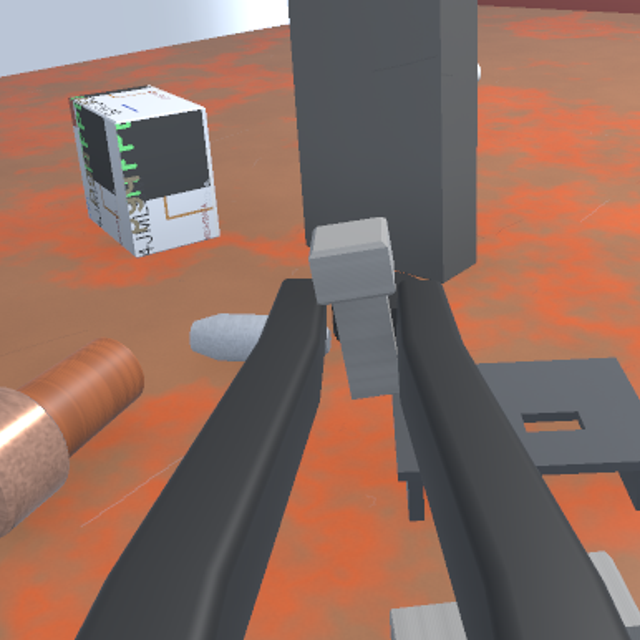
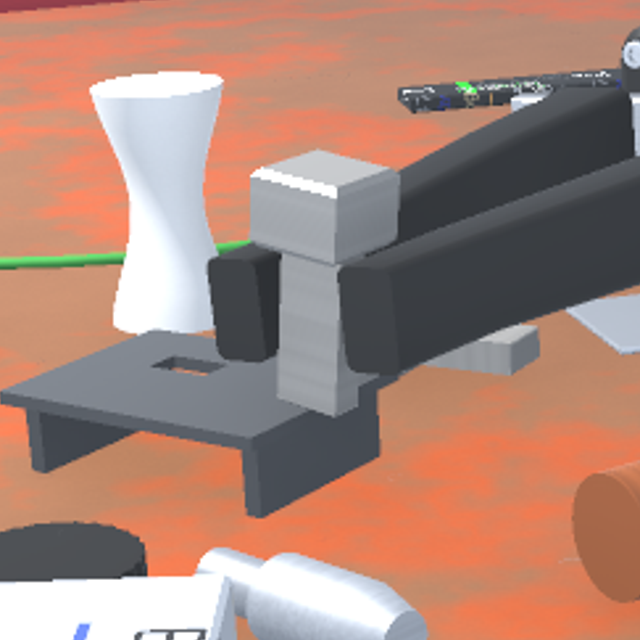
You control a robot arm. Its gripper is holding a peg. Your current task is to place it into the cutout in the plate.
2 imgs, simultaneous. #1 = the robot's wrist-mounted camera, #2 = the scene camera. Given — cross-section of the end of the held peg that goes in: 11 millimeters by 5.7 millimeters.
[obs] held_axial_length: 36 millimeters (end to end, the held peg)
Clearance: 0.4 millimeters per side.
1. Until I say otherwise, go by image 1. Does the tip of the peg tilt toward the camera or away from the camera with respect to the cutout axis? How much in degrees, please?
0.7° away
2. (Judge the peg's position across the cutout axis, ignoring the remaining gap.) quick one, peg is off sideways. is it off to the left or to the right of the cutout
to the left
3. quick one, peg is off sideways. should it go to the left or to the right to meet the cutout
to the right
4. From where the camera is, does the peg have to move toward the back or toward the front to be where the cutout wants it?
front
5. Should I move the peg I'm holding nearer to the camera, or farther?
I should move it nearer.
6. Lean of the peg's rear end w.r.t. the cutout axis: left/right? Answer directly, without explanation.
Left
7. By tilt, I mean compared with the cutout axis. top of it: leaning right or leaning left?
left
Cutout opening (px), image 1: (552, 421)
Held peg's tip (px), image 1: (377, 389)
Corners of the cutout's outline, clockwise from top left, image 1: (520, 414), (578, 411), (585, 429), (526, 432)
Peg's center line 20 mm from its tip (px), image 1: (361, 306)
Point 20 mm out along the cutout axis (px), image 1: (556, 333)
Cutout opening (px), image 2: (189, 365)
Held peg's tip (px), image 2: (317, 403)
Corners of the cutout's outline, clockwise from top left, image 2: (149, 366), (174, 355), (229, 364), (204, 375)
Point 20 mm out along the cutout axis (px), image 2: (178, 245)
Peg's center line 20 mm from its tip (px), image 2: (321, 276)
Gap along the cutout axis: 2.0 mm
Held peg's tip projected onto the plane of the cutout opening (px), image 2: (317, 416)
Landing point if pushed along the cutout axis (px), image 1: (377, 397)
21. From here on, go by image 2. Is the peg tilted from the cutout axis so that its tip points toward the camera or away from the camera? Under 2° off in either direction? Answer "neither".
Away
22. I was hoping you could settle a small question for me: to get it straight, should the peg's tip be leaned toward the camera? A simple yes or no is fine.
Yes
